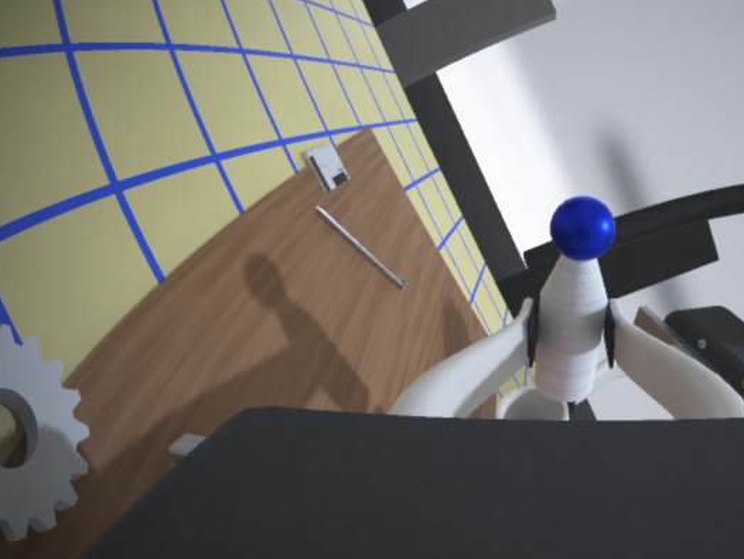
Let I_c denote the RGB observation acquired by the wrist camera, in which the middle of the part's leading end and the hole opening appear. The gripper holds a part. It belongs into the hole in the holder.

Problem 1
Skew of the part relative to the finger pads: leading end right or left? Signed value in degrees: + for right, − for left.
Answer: -6
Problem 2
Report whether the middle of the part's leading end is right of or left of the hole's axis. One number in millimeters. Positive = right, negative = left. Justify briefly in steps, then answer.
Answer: Leading end at x=563, y=382, hole at x=532, y=411
Gap along the axis ≈ 11.3 mm
Pushed straight in, it lands at x=563, y=403
Its miss has a component of 31.4 px right
Scale that way ≈ 2.66 px/mm
Offset = 31.4 / 2.66 = 11.8 mm
Final answer: 11.8
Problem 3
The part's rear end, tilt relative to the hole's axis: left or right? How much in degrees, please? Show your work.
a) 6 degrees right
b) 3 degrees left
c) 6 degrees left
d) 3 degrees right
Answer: Leading end at x=563, y=382
50 mm back along its center line: x=578, y=260
If it were straight, that would be at x=562, y=261
The difference has a component of 16.6 px right
At about 3.33 px/mm, that's 16.6 / 3.33 = 5.0 mm
Its rear end leans asin(5.0 / 50) = 6° that way, so its leading end points left
Final answer: a
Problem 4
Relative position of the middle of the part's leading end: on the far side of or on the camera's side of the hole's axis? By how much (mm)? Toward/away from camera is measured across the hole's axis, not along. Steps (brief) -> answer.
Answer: Leading end at x=563, y=382, hole at x=532, y=411
Gap along the axis ≈ 11.3 mm
Pushed straight in, it lands at x=563, y=403
Its miss has a component of 6.5 px away from the camera
Scale that way ≈ 1.95 px/mm
Offset = 6.5 / 1.95 = 3.3 mm
Final answer: 3.3 mm to the far side
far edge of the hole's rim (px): x=532, y=388
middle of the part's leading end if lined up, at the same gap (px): x=530, y=389
